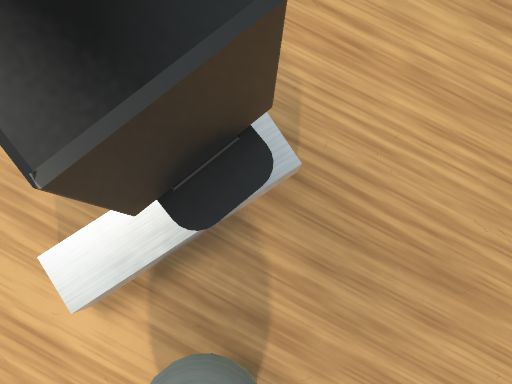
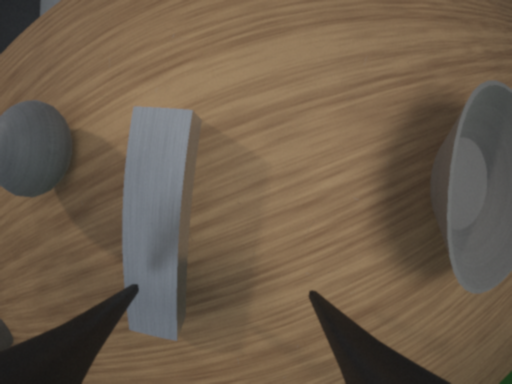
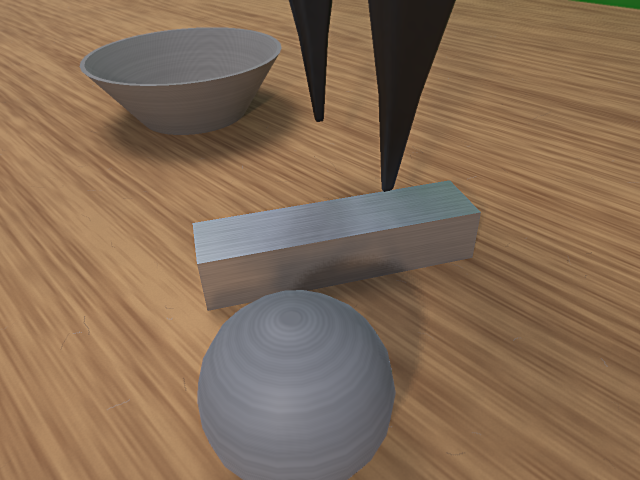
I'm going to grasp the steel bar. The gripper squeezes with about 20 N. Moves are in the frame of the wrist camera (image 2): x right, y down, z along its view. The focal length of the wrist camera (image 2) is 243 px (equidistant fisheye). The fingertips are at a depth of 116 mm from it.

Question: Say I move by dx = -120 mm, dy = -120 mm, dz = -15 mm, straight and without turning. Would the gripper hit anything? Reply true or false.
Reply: true

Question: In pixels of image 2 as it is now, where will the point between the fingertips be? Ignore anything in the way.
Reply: (40, 86)
